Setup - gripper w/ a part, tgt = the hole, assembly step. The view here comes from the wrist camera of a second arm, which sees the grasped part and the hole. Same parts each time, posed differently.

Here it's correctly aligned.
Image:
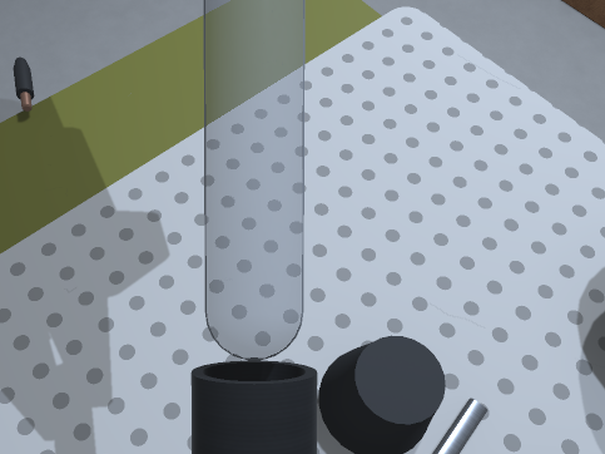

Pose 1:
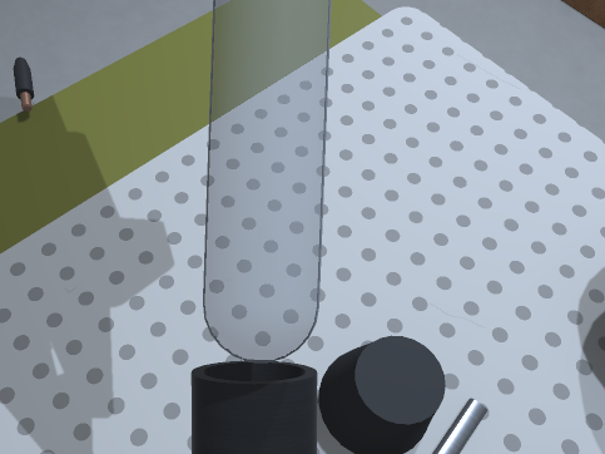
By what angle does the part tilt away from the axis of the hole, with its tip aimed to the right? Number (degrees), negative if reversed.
-2

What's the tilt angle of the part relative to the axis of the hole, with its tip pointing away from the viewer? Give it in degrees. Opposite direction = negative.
-1

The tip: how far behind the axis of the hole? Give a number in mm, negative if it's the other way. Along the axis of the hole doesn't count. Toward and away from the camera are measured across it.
-9.4

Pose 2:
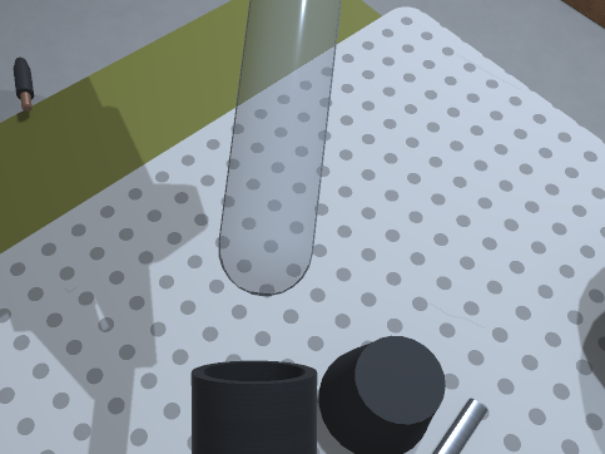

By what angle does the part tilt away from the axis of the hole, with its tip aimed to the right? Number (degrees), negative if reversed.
-7

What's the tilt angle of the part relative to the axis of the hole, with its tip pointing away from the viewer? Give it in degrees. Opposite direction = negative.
-7

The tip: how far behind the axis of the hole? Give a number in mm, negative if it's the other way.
1.7

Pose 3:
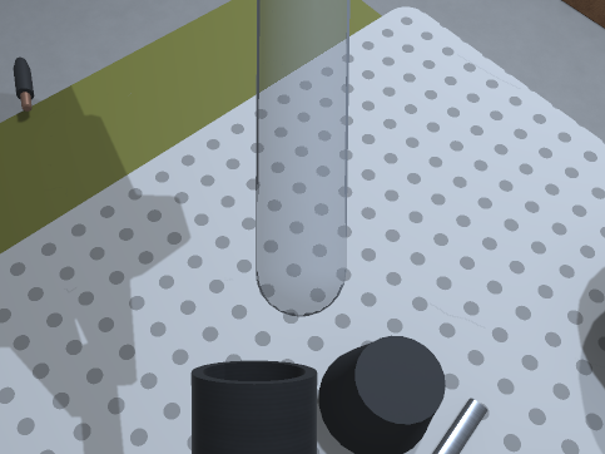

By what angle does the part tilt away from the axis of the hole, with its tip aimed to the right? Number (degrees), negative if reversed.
0

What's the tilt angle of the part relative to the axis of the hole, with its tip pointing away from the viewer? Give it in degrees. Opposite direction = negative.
0

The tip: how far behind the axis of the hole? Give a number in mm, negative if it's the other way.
6.3

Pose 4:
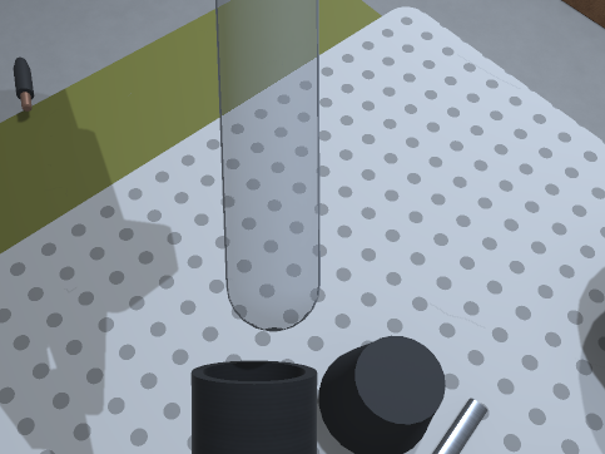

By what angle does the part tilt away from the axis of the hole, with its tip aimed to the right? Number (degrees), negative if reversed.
1

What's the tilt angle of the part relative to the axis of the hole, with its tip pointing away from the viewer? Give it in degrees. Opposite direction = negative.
7

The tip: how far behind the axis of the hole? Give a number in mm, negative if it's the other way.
3.8

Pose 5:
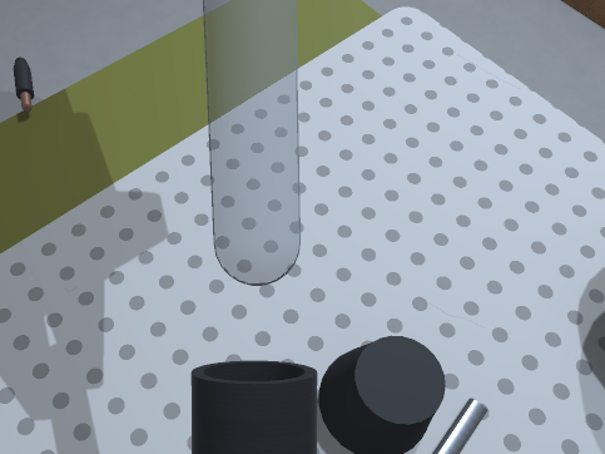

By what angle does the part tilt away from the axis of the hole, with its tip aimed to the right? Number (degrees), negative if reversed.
2

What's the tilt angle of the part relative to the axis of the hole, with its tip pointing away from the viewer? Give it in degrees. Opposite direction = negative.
6

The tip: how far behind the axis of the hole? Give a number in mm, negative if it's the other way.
9.1
